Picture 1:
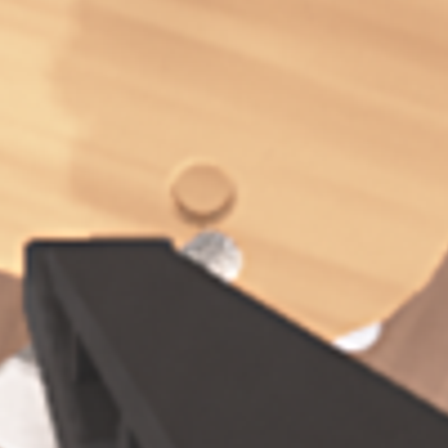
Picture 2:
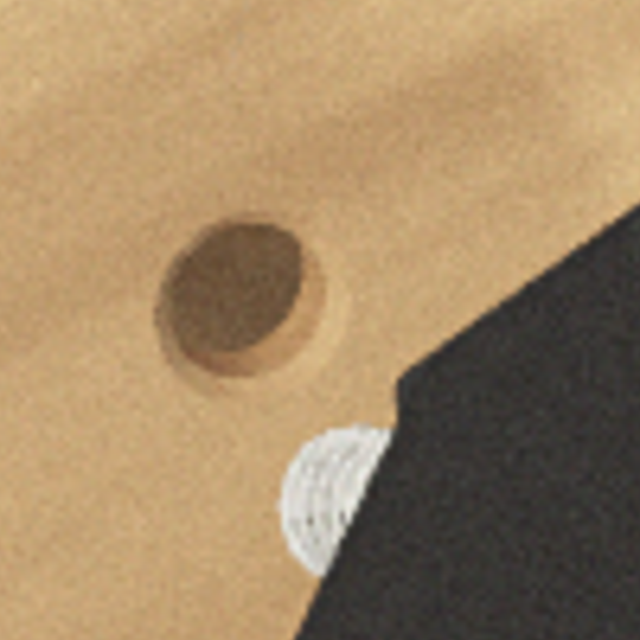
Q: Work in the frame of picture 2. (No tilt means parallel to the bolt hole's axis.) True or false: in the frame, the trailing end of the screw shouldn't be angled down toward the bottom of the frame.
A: False

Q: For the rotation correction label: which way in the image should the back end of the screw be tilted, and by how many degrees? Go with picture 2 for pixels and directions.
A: Left, 12.2°

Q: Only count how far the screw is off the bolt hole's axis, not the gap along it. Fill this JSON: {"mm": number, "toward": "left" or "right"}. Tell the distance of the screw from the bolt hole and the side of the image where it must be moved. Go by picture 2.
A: {"mm": 2, "toward": "right"}
